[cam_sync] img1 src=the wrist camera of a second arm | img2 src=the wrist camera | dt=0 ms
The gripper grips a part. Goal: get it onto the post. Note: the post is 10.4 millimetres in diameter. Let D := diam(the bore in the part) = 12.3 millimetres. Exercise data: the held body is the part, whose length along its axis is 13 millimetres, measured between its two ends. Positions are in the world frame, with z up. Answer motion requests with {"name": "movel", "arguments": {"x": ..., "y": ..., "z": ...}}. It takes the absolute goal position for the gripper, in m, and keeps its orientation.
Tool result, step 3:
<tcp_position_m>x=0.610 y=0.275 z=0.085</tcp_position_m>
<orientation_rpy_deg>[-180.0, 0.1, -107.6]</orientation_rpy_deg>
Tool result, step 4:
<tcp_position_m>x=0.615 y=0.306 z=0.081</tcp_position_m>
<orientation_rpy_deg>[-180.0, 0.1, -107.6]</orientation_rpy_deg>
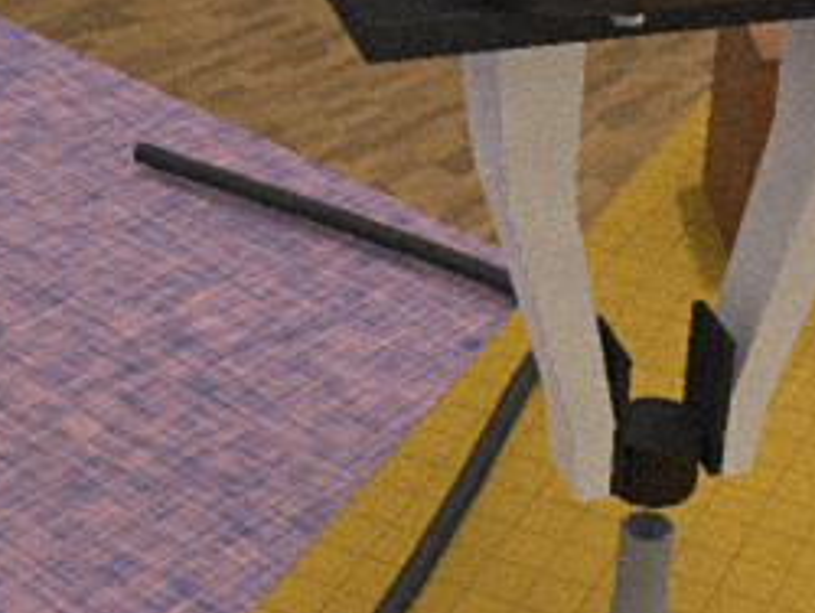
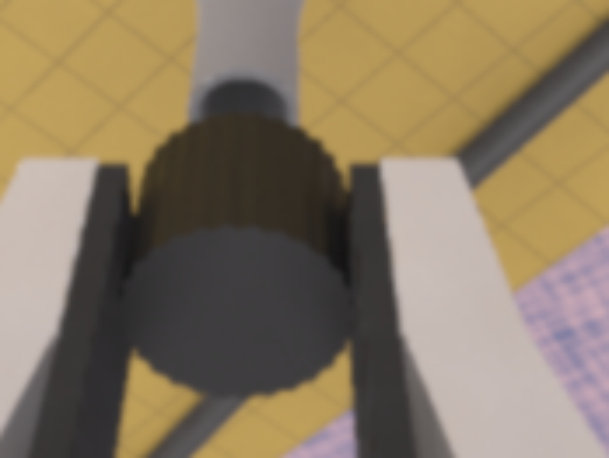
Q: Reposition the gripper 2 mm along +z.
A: {"name": "movel", "arguments": {"x": 0.615, "y": 0.306, "z": 0.083}}
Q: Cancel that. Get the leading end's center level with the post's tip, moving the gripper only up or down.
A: {"name": "movel", "arguments": {"x": 0.615, "y": 0.306, "z": 0.070}}
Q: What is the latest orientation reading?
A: [-180.0, 0.1, -107.6]
